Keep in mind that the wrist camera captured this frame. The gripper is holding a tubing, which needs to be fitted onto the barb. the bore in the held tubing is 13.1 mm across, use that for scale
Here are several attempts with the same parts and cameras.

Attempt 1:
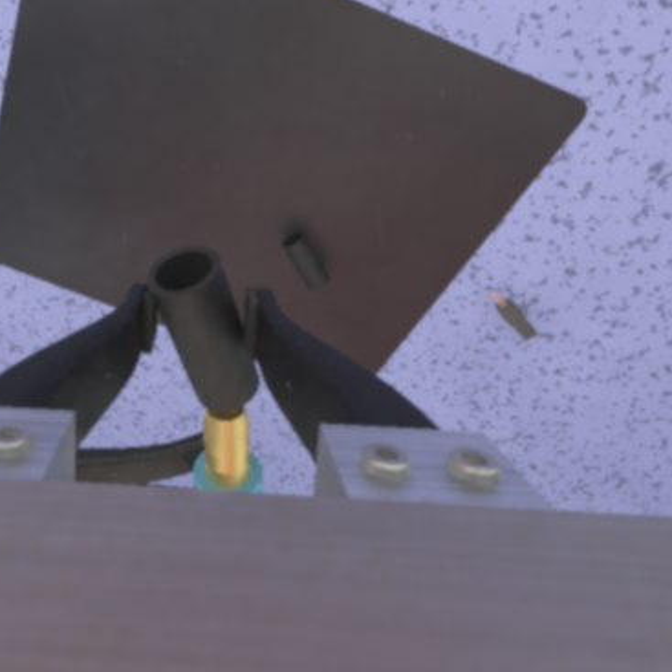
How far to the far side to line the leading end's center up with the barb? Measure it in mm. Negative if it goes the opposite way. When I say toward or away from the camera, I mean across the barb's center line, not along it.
-2
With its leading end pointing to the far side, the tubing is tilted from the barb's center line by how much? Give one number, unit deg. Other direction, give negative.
3
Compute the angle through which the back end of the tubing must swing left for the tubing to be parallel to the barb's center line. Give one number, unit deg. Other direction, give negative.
-13
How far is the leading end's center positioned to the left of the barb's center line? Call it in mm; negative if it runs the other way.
-1
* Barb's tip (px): (225, 406)
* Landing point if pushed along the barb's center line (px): (228, 400)

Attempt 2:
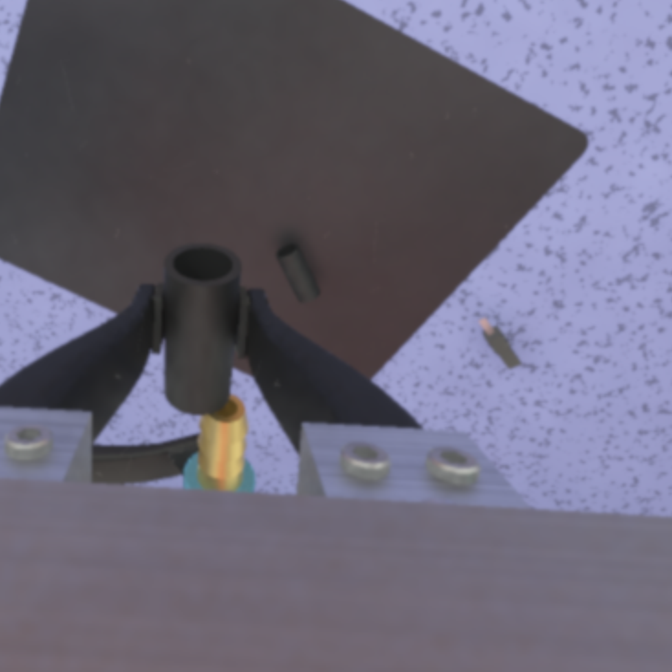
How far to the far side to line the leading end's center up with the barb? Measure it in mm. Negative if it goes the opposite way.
-4
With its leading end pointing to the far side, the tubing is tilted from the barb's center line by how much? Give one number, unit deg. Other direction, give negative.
0
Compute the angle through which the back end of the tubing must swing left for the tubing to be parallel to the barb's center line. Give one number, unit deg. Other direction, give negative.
0
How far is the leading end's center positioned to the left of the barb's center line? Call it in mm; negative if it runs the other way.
7
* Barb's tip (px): (225, 407)
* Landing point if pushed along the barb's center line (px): (197, 392)
